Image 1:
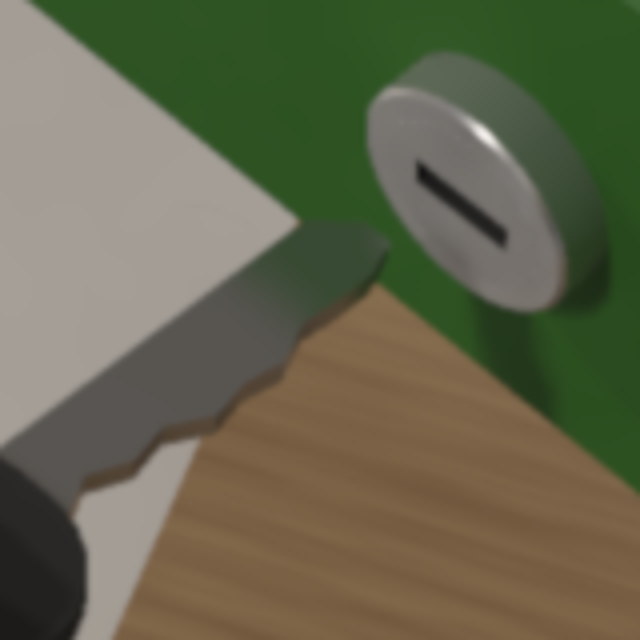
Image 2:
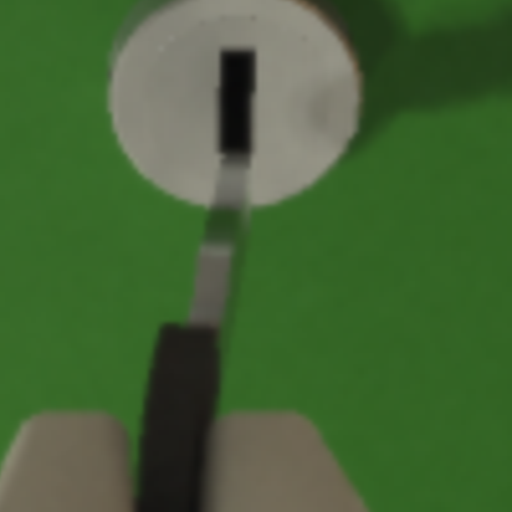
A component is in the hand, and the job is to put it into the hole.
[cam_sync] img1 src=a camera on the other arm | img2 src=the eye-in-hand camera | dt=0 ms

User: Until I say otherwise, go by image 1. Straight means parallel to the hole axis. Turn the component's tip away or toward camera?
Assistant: toward
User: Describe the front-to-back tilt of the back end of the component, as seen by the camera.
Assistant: Leaning toward the camera
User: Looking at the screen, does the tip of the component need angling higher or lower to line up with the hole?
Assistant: Higher
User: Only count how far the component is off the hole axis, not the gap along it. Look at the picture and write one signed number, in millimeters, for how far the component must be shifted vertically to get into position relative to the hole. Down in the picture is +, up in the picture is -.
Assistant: +2 mm
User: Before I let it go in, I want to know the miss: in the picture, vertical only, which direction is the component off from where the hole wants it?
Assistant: Up
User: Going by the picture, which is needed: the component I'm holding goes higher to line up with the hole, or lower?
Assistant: lower
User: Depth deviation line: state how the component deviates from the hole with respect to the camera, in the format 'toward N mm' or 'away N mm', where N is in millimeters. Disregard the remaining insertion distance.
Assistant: away 1 mm
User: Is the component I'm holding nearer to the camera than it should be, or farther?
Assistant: It's farther than it should be.
